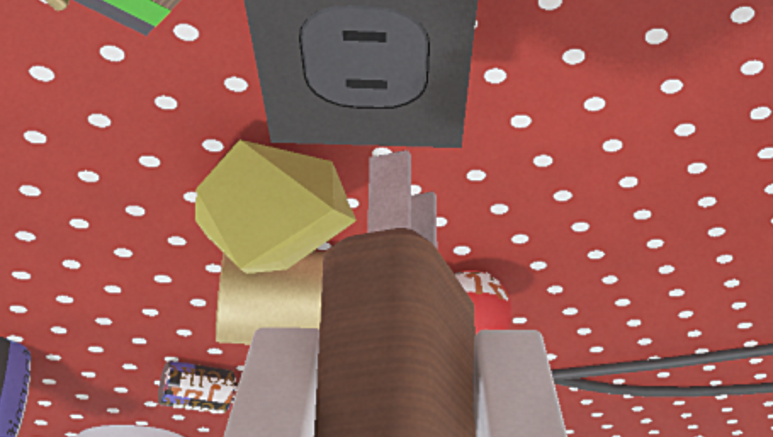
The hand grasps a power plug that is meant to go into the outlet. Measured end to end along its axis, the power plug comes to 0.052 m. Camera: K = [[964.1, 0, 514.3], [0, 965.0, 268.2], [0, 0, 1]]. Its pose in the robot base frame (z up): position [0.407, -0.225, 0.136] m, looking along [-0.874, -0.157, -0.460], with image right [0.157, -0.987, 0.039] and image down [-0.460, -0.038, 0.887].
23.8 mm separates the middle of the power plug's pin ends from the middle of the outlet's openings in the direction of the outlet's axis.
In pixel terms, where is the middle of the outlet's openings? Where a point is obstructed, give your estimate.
[365, 61]
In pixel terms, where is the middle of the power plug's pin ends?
[404, 175]
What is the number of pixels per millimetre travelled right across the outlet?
5.8
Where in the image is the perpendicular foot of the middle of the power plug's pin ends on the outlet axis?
[361, 176]
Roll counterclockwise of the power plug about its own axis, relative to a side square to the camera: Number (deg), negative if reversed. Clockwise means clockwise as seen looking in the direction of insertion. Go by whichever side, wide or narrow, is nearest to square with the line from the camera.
20
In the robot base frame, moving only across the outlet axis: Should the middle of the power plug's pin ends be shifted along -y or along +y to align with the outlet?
+y
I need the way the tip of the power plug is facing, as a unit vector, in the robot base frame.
[0.00, 0.00, -1.00]
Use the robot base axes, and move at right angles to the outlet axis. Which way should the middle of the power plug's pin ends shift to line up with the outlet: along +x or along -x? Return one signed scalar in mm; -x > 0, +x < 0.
1.1
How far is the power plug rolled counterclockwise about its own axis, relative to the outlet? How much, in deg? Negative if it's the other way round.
20
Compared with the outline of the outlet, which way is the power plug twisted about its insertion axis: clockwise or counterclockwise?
It's twisted counterclockwise.
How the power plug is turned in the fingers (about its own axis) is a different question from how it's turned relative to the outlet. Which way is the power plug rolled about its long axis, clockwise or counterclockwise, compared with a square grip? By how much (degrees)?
Counterclockwise, 20°
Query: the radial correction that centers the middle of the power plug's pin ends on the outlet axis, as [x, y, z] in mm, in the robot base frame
[-1.1, 7.0, 0.0]
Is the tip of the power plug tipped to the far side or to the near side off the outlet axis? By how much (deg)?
0°
